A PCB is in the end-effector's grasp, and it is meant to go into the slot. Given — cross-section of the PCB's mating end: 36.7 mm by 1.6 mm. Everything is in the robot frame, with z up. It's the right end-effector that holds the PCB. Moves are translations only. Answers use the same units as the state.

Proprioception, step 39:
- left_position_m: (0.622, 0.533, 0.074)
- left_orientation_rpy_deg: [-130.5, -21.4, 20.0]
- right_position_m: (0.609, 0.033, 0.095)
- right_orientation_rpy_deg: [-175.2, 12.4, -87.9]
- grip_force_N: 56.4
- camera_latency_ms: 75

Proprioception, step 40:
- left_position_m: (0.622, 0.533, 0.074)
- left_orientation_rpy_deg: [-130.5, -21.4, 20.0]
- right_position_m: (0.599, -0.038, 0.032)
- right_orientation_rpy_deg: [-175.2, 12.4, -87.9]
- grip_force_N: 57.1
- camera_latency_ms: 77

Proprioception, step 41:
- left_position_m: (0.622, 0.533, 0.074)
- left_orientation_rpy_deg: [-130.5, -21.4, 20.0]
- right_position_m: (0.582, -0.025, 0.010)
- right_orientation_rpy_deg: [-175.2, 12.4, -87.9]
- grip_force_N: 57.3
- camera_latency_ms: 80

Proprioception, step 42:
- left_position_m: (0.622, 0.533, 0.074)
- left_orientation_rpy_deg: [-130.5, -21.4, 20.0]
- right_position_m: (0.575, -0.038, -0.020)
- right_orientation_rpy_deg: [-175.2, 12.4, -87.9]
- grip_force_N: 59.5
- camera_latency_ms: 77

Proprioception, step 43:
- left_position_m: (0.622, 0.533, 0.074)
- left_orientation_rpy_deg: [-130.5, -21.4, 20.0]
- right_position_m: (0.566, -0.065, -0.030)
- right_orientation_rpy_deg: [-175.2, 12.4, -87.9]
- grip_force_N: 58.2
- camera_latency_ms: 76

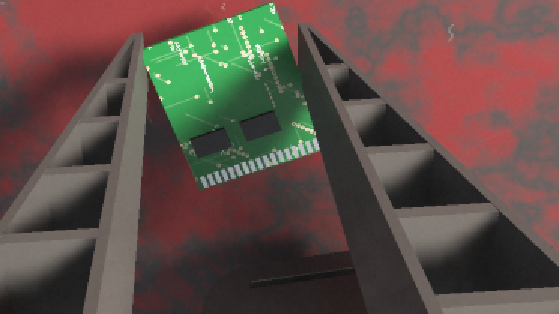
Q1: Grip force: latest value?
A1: 58.2 N
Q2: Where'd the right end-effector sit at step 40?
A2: (0.599, -0.038, 0.032)
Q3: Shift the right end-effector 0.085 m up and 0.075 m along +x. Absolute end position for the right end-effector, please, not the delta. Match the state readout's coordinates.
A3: (0.641, -0.065, 0.055)
